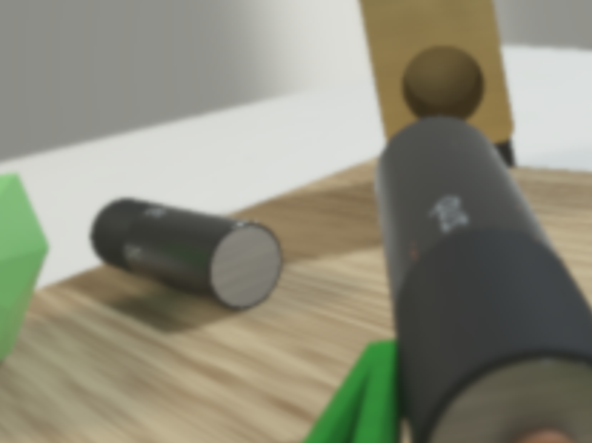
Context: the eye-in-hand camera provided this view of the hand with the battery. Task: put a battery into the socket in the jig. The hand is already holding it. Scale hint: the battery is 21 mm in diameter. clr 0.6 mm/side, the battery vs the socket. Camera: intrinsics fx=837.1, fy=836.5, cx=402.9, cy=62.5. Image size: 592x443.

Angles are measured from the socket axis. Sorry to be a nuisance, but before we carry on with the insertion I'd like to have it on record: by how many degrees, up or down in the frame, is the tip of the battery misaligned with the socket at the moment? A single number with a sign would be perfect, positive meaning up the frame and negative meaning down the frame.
+5°

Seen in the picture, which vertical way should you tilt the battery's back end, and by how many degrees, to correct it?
Up, 5°

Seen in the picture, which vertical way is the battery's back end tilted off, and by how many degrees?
Down, 5°

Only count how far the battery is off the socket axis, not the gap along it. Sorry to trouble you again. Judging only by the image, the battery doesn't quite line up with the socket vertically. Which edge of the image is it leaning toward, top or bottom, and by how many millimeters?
Bottom, 1 mm

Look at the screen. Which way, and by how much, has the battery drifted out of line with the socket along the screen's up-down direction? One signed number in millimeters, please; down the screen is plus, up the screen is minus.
+1 mm

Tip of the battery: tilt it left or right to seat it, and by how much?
Right by 6°

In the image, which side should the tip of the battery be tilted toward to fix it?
Right

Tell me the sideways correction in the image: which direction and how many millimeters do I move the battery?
Right, 3 mm

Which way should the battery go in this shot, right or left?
It should go right.

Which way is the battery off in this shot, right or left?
It's off to the left.
